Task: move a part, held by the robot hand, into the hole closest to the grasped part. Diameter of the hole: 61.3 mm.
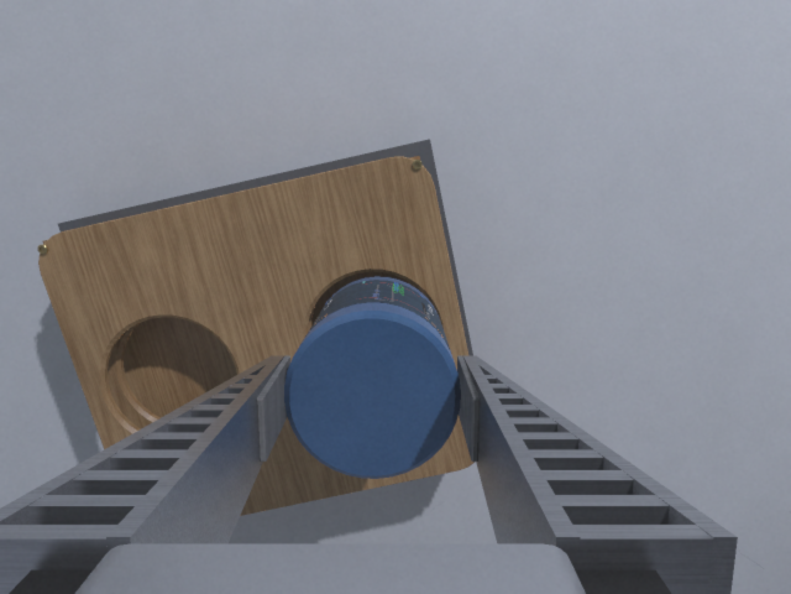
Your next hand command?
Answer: Move the part 2 mm left and 5 mm to the far side. Then guide it straight in.
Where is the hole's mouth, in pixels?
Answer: [373, 338]
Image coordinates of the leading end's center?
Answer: [379, 339]
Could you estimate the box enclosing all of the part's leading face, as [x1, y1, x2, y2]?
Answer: [320, 281, 437, 395]
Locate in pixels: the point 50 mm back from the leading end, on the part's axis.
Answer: [374, 378]
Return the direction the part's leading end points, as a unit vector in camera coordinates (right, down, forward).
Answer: [0.00, -0.18, 0.98]
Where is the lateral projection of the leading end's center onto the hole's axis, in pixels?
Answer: [372, 350]
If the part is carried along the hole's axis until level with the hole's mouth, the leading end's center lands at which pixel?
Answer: [379, 328]
